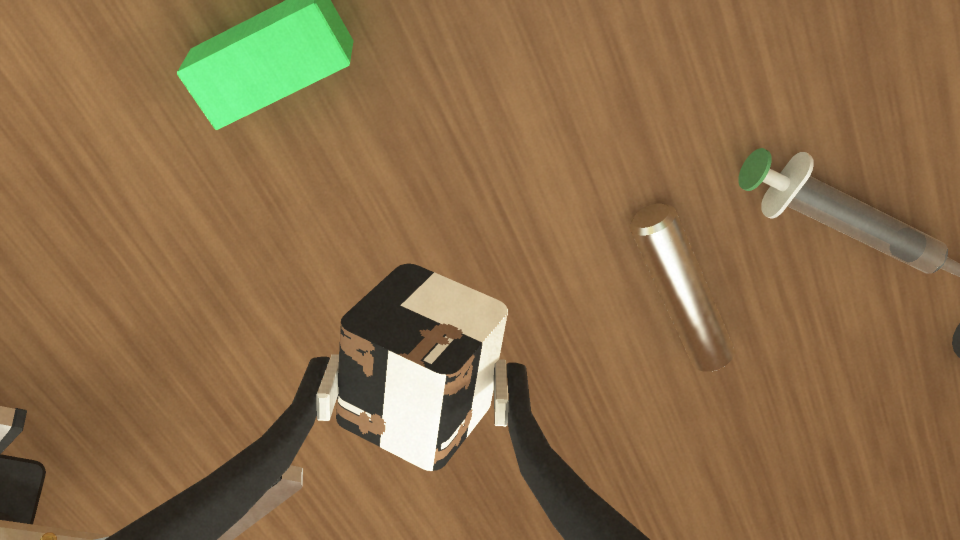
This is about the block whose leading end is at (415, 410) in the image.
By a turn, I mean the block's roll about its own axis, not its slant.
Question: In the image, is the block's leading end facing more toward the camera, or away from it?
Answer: Away

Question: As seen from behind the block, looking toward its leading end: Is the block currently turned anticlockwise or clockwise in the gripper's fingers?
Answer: Clockwise

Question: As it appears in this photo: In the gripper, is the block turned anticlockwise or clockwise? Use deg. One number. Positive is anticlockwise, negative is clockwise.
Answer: -27.4
